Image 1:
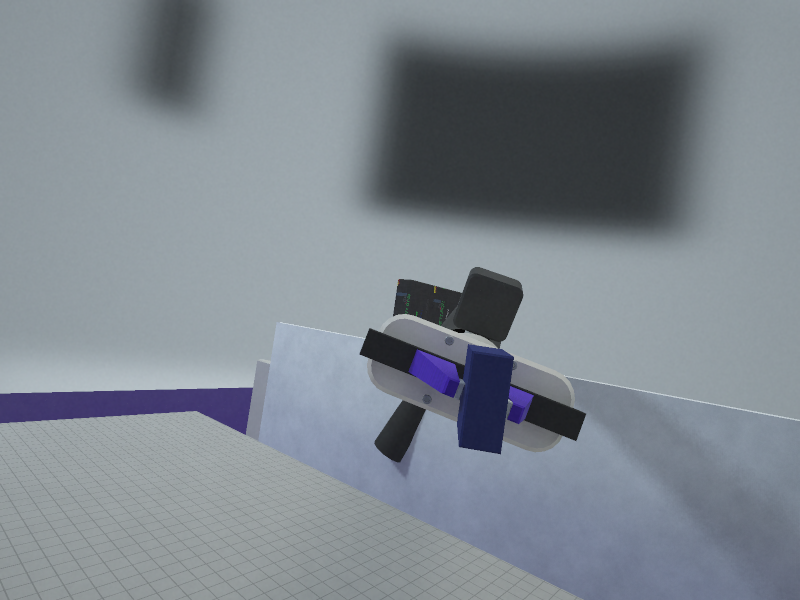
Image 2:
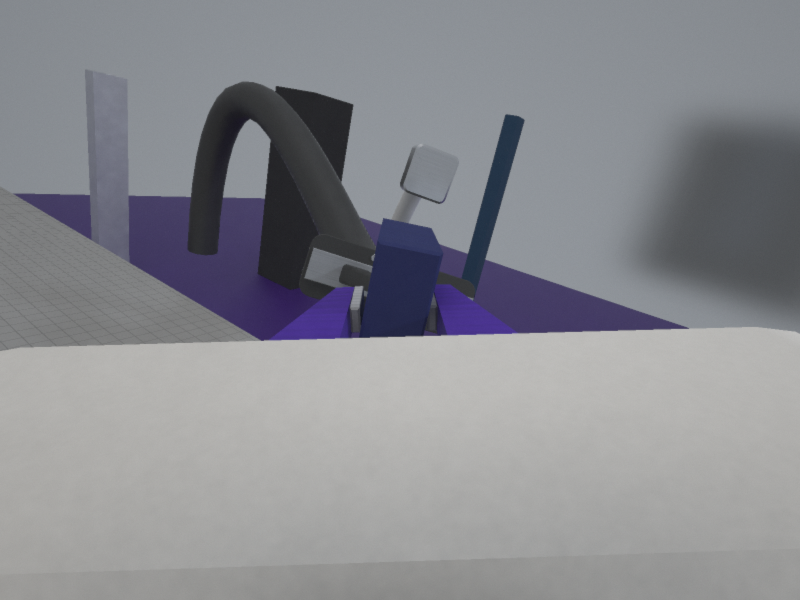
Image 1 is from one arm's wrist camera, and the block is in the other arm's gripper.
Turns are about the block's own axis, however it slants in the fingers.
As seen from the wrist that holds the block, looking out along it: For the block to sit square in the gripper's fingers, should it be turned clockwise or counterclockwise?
Counterclockwise

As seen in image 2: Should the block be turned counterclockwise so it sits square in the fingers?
Yes
